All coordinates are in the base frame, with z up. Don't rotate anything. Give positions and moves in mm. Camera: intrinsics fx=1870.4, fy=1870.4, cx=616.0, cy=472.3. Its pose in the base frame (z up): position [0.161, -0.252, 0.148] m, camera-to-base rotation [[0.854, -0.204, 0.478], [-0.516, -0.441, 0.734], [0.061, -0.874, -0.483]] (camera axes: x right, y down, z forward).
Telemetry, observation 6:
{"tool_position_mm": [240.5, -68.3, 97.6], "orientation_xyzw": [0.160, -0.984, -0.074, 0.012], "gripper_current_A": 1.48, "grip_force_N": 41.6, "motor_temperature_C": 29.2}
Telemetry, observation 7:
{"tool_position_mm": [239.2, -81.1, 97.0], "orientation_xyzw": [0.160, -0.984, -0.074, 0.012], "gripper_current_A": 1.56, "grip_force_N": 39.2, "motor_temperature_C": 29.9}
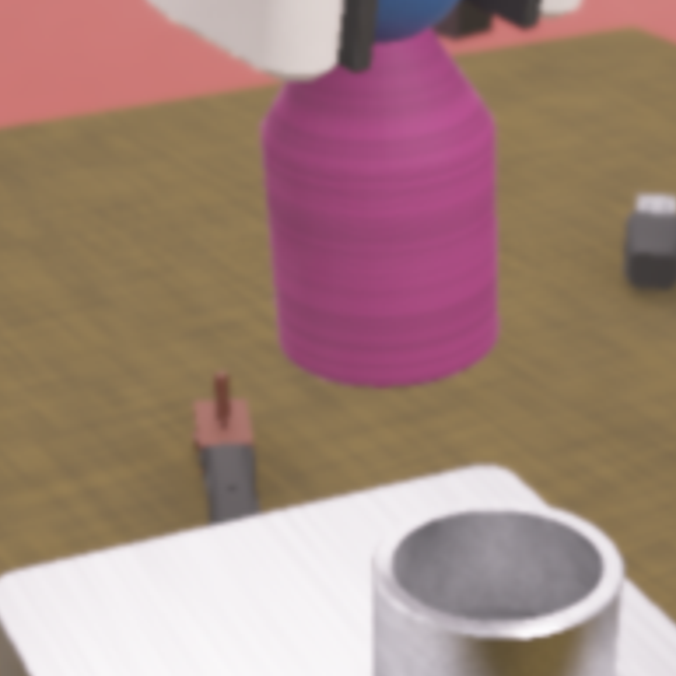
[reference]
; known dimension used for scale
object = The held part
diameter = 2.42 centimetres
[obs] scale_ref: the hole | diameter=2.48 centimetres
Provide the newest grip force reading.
39.2 N
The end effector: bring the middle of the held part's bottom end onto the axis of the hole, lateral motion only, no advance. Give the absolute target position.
[247.6, -92.6, 97.0]
